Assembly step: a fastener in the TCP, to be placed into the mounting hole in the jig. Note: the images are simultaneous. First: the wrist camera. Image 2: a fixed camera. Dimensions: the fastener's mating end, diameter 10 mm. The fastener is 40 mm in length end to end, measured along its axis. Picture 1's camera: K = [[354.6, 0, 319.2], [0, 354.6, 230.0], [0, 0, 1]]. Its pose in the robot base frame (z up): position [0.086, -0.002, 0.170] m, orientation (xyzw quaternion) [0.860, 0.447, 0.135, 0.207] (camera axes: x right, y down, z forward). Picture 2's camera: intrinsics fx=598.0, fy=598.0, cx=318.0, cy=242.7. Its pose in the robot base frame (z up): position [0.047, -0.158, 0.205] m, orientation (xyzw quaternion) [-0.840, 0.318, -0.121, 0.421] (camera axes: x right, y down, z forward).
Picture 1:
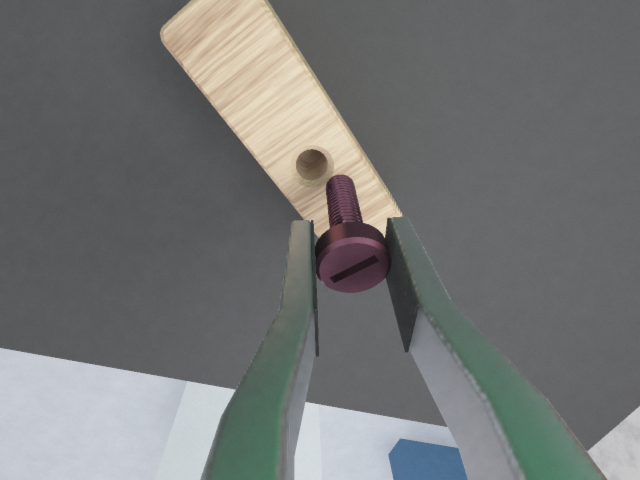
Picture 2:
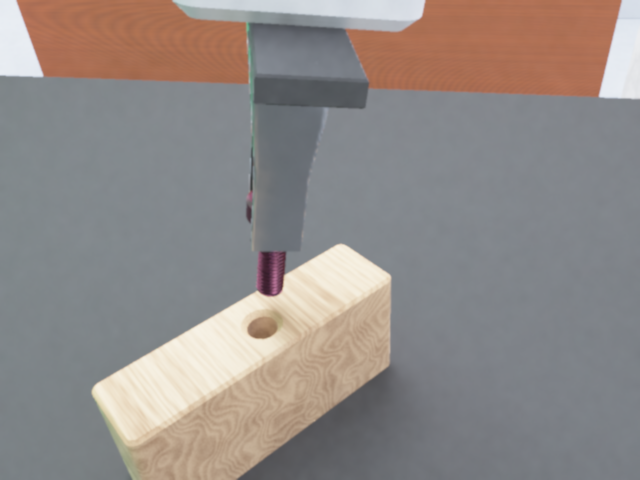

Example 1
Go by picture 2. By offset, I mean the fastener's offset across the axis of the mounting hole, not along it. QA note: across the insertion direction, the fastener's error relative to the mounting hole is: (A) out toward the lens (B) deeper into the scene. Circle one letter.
B
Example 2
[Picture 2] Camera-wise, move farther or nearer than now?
Nearer
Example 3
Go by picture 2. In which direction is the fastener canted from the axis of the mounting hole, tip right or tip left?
left
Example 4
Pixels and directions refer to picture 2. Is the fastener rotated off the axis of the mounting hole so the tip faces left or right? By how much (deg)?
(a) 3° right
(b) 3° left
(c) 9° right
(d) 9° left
d
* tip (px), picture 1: (339, 186)
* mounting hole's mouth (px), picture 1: (312, 166)
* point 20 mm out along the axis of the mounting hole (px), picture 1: (313, 188)
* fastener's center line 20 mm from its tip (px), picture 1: (345, 222)
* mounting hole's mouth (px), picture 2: (261, 324)
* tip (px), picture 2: (270, 288)
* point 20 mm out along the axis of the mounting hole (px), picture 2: (254, 282)
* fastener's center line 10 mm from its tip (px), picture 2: (271, 267)
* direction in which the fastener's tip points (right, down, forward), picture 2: [-0.10, 0.79, 0.61]
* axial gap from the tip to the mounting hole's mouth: 8.5 mm
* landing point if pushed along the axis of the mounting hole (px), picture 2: (272, 305)
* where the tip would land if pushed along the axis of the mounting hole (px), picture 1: (337, 177)
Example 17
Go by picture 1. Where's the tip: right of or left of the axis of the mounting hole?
right
